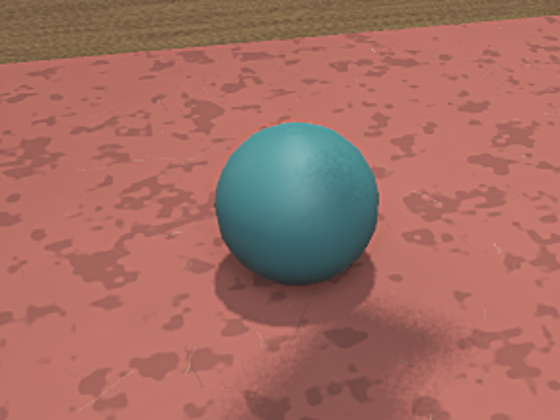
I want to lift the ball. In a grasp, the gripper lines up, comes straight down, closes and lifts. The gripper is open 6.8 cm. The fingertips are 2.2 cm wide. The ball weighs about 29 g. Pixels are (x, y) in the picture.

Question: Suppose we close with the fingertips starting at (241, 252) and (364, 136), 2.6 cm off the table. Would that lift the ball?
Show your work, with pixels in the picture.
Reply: Way in: clear.
The fingers overlap it by 1.9 cm from their tips.
Width at the pads: 4.4 cm
Once gripped, the pads press on it about 10° from head-on.
Weight: about 29 g
Center of mass: (297, 204), 0.2 cm horizontally from the middle of where it's gripped
The pads can hold that.
Answer: Yes.
